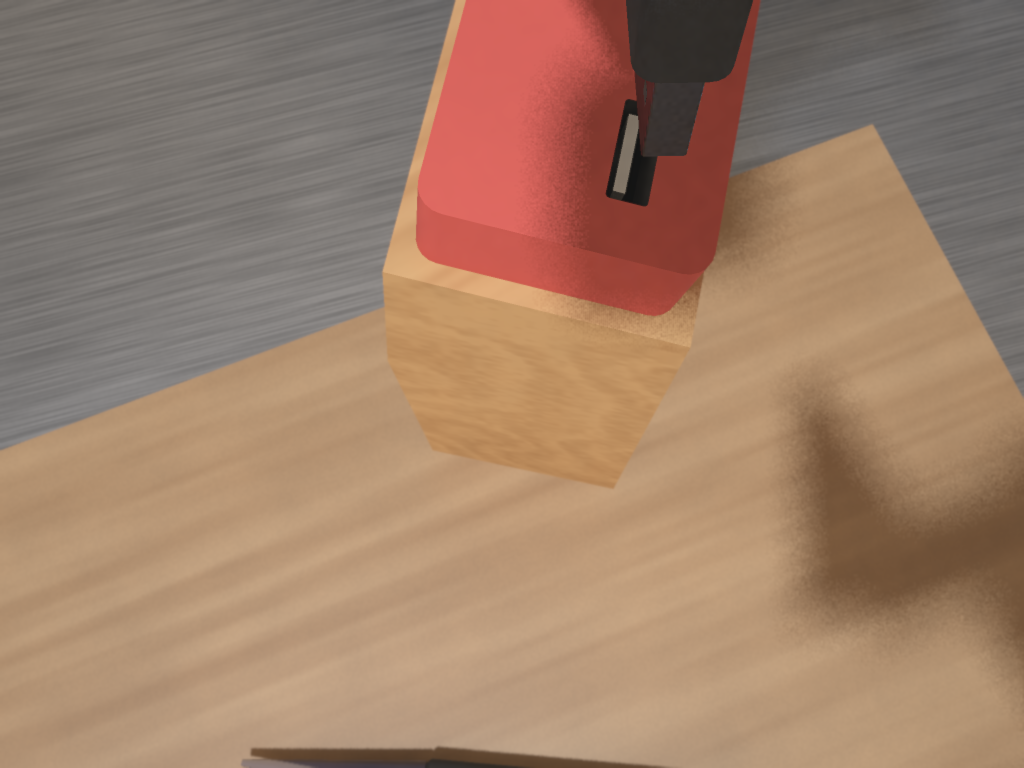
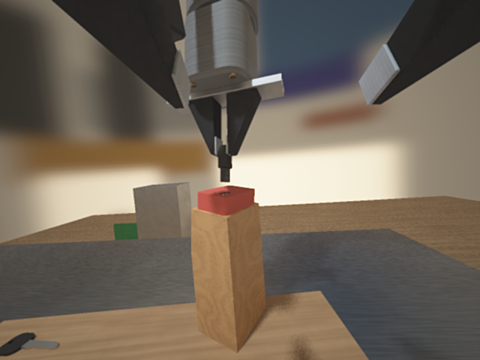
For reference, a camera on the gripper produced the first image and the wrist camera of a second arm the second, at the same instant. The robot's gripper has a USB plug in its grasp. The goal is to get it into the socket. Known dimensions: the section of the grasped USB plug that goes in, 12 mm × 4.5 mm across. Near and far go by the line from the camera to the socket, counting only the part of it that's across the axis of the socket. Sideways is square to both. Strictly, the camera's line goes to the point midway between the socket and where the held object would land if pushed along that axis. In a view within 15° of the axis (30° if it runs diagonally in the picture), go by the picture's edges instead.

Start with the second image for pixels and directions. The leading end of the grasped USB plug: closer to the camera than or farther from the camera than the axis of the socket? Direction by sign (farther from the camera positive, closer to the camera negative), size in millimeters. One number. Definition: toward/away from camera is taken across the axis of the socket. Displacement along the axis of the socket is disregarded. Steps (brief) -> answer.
The second image: tip at (225, 182), socket at (225, 193)
The first image: tip at (659, 108), socket at (636, 152)
Let g be the gap along the axis, d the offset away from the second image's camera, and s the offset to the right in the second image
s ≈ -0.1 mm
In the second image it looks 9.6 mm out along the axis: 0.98 g + 0.21 d = 9.6
In the first image it looks 0.1 mm across the axis (right is positive): -0.76 d + 0.65 s = 0.1
Solving: g = 9.8 mm, d = -0.2 mm
So: -0.2
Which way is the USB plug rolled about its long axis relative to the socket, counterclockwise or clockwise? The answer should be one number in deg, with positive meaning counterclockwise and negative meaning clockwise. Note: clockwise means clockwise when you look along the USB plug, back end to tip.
+13
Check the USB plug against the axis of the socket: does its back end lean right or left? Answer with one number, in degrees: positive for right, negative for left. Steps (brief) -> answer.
Tip at (225, 182)
30 mm back along its center line: (225, 148)
If it were straight, that would be at (226, 147)
The difference has a component of 1.4 px left
At about 1.17 px/mm, that's 1.4 / 1.17 = 1.2 mm
Its back end leans asin(1.2 / 30) = 2° that way, so its tip points right
So: -2
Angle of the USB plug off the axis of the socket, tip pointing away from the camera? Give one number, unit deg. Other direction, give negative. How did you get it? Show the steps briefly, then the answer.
If it were straight, the USB plug would be seen about 81° from end-on
It's seen about 93° from end-on
Its back end leans 93 - 81 = 12° farther from the camera, so its tip points closer to the camera
So: -12
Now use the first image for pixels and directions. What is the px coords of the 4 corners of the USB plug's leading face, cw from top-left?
(633, 61), (676, 60), (686, 157), (640, 158)
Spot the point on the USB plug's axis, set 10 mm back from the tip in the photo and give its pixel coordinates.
(673, 36)
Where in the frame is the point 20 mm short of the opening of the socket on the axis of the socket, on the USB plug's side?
(687, 50)
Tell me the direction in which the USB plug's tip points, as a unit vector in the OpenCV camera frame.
[0.01, 0.39, 0.92]
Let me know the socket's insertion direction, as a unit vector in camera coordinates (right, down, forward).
[-0.11, 0.23, 0.97]
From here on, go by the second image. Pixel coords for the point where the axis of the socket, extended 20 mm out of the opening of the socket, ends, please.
(225, 170)
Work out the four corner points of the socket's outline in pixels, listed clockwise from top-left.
(218, 194), (227, 191), (231, 192), (223, 194)
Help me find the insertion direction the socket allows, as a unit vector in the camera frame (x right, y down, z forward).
[-0.04, 0.99, 0.14]
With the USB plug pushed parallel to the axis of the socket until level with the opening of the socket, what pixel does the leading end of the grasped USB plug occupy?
(225, 193)
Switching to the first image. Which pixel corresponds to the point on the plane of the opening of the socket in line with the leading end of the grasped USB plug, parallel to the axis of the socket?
(636, 153)
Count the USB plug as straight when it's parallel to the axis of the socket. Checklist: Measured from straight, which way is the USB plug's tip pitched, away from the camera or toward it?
The tip is pitched 6° toward the camera.
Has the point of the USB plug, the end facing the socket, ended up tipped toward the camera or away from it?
Toward the camera
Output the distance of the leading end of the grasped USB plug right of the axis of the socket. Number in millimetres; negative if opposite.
+0.1
